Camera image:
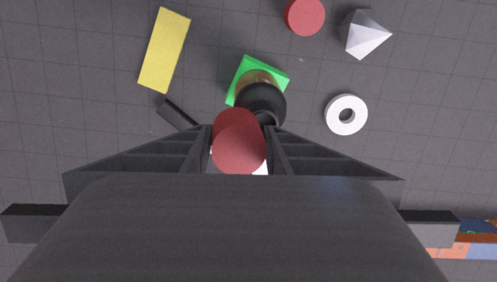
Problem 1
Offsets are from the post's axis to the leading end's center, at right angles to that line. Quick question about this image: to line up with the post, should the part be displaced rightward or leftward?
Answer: It should be displaced rightward.

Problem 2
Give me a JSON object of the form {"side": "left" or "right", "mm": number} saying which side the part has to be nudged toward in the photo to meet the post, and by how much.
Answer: {"side": "right", "mm": 13.1}

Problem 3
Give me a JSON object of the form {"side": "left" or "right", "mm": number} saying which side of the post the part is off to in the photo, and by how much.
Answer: {"side": "left", "mm": 13.1}

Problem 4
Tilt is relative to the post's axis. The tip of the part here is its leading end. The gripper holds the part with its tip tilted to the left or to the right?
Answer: The tip is tilted to the left.

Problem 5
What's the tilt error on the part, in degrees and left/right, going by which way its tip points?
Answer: 4° left

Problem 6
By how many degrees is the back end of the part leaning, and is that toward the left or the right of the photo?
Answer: 4°, toward the right.
